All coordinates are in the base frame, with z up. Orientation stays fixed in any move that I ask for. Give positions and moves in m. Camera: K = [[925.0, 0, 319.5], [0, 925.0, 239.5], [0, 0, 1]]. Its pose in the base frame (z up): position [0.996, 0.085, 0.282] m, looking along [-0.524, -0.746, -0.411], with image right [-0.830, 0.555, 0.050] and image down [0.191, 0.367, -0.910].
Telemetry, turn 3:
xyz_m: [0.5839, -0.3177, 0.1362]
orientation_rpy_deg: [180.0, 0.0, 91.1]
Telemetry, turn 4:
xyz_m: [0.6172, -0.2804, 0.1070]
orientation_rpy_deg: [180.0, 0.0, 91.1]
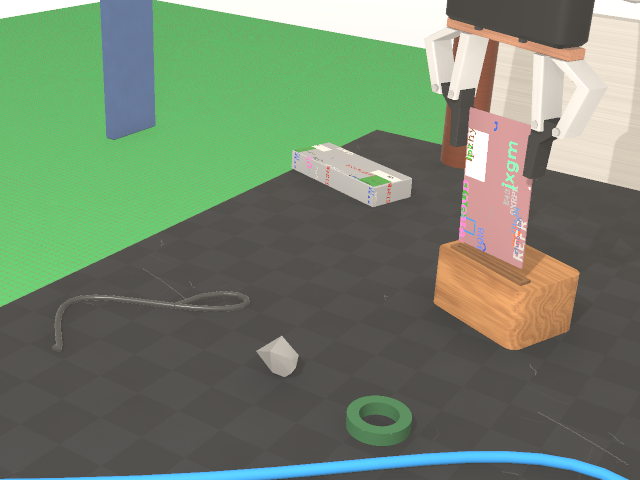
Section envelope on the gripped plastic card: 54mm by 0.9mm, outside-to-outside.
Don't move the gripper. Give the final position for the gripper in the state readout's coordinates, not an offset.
[0.6172, -0.2804, 0.1070]

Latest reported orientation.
[180.0, 0.0, 91.1]
